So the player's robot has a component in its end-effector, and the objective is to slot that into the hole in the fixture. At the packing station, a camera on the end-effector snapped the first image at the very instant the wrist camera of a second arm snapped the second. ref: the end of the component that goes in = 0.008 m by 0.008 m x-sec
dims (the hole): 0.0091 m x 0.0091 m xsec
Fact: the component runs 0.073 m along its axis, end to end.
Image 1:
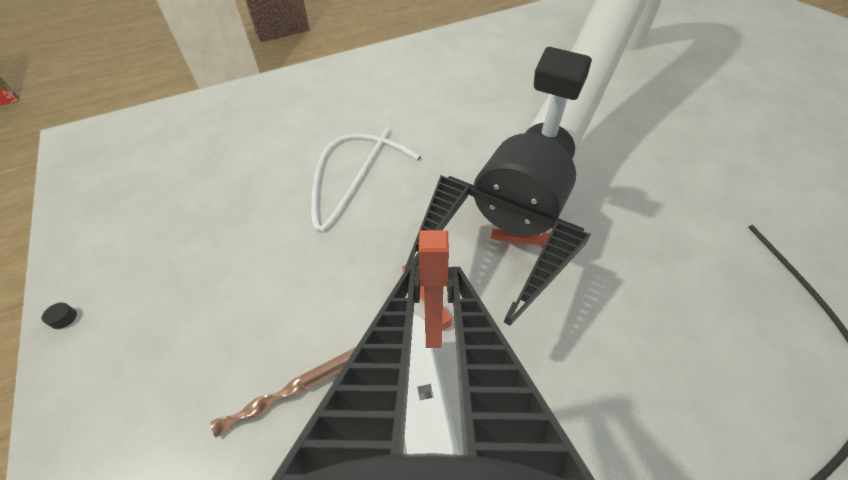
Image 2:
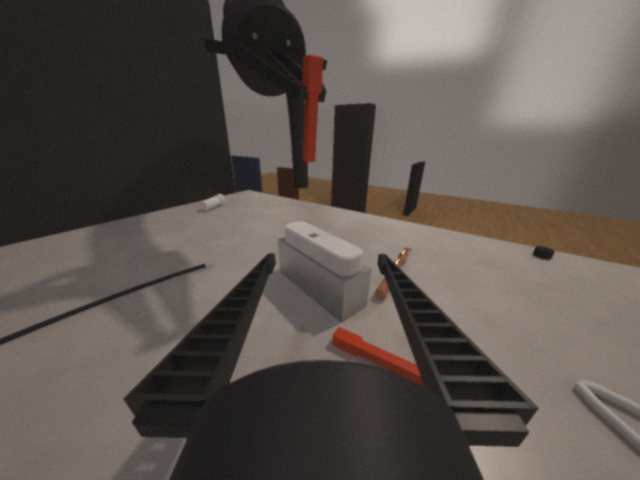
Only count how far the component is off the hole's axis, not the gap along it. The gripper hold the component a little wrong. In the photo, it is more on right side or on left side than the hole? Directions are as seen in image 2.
Left side

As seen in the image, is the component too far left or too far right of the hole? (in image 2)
Too far left

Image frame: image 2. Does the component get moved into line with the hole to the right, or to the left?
right

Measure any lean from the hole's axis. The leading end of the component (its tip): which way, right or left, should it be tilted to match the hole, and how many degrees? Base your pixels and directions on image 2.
Right, 3°

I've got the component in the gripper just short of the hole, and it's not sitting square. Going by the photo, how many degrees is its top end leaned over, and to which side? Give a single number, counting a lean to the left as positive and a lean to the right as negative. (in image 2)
-3°

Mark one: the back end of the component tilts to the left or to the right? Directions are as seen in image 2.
right

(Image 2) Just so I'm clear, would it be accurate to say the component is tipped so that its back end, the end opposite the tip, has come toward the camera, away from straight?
Yes

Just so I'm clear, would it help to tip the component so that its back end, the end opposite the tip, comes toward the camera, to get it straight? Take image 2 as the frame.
No

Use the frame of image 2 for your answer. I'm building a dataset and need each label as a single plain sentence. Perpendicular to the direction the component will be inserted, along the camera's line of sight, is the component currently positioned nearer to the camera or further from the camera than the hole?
It is positioned nearer to the camera.
